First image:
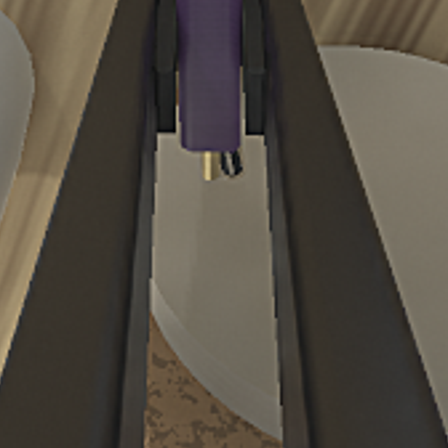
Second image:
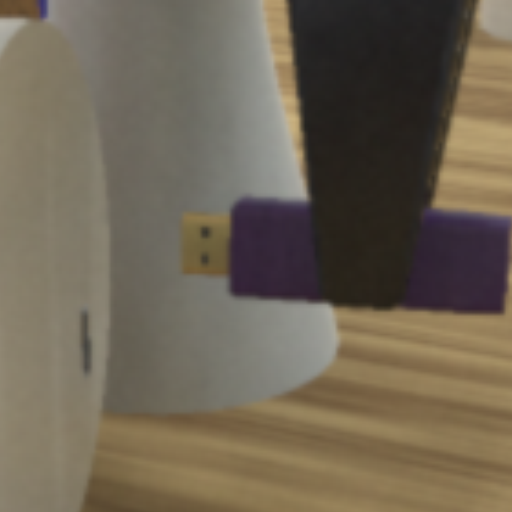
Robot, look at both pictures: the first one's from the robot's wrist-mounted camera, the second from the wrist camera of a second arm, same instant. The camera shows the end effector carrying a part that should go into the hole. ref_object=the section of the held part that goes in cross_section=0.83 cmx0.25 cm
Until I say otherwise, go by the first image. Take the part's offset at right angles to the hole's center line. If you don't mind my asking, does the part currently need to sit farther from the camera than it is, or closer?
farther
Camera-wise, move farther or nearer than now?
Farther
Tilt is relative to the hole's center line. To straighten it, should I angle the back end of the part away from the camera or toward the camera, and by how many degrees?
Toward the camera, 2 degrees
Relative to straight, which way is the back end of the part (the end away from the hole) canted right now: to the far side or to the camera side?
Far side
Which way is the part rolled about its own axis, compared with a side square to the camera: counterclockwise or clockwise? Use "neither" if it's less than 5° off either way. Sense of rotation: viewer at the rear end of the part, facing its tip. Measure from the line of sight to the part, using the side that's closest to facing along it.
neither
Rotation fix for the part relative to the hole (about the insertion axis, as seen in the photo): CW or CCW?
CCW
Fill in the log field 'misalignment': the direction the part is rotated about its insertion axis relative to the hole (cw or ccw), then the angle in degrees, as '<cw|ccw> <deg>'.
cw 9
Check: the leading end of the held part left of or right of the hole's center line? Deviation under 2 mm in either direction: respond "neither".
Left
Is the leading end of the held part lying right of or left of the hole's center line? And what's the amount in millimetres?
2.7 mm left
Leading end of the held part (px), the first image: (210, 159)
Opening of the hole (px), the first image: (228, 154)
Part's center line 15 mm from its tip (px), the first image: (209, 76)
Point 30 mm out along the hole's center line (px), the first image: (230, 4)
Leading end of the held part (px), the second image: (182, 242)
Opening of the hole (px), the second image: (85, 341)
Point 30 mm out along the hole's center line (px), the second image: (303, 352)
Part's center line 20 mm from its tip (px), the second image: (330, 253)
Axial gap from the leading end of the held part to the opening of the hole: 12.9 mm
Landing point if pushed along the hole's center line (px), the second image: (88, 238)
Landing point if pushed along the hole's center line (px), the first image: (210, 223)
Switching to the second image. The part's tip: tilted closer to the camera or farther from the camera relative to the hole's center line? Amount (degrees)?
1° closer
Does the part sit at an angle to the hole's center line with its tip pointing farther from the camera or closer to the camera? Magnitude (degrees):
1° closer
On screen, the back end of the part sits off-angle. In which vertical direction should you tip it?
Up
